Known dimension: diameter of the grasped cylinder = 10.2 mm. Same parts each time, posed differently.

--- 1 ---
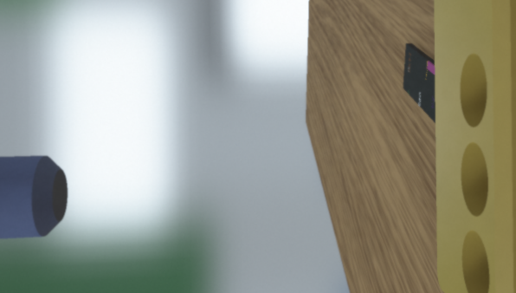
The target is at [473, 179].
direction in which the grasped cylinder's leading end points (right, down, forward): [0.98, -0.01, 0.20]

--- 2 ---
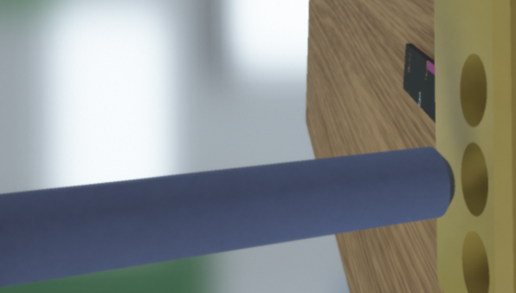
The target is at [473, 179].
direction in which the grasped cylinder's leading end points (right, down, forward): [0.93, -0.08, 0.36]

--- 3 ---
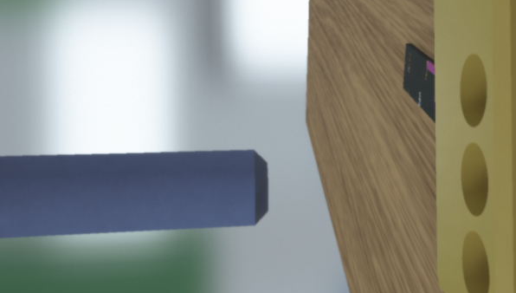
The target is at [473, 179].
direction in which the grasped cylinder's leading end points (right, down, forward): [0.98, -0.01, 0.20]

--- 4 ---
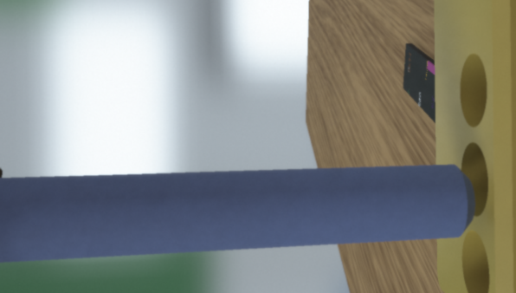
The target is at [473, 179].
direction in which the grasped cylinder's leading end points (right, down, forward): [0.98, -0.01, 0.20]

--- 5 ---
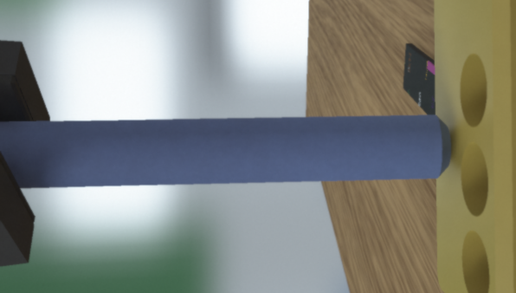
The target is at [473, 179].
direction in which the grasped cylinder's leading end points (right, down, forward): [1.00, -0.01, 0.08]

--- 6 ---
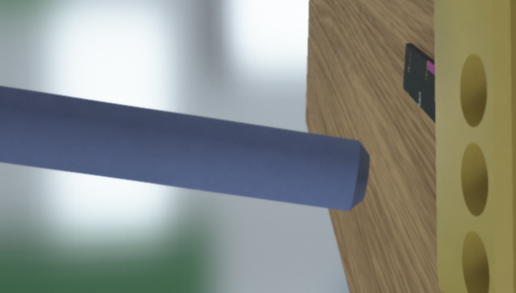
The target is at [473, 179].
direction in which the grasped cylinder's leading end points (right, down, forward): [0.98, 0.16, 0.10]

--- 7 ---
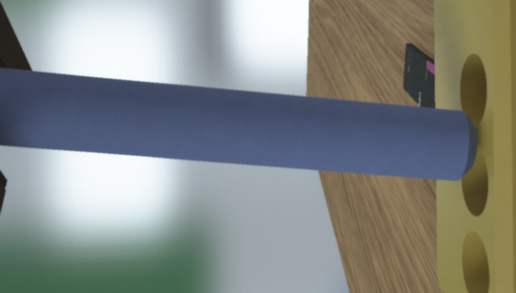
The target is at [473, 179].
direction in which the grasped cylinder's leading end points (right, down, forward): [0.99, 0.09, 0.13]

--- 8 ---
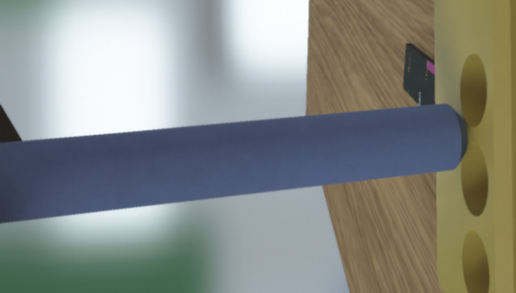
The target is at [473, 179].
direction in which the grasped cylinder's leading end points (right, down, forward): [0.96, -0.08, 0.25]
